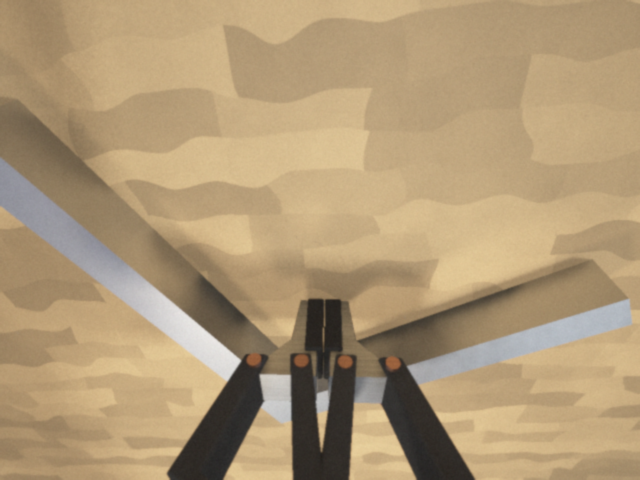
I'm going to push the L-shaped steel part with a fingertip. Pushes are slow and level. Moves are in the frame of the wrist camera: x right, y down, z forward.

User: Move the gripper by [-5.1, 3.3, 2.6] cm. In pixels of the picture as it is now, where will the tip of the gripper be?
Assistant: [216, 371]

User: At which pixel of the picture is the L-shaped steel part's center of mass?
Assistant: [302, 323]

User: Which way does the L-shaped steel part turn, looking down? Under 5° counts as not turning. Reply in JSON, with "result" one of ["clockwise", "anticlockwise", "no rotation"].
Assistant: {"result": "no rotation"}

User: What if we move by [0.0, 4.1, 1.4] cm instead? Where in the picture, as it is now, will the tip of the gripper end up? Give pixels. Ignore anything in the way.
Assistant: [323, 399]

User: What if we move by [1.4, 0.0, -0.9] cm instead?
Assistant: [360, 319]

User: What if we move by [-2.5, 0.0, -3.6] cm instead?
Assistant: [243, 339]

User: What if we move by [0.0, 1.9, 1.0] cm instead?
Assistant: [323, 352]
